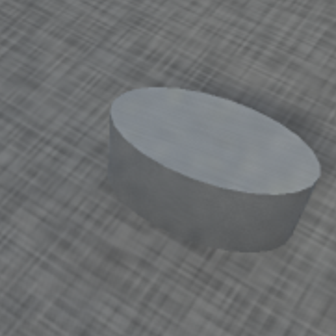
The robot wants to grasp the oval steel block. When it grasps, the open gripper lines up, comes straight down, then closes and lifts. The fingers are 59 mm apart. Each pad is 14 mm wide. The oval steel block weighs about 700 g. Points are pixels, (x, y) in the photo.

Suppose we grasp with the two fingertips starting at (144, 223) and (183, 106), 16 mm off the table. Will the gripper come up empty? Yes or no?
No
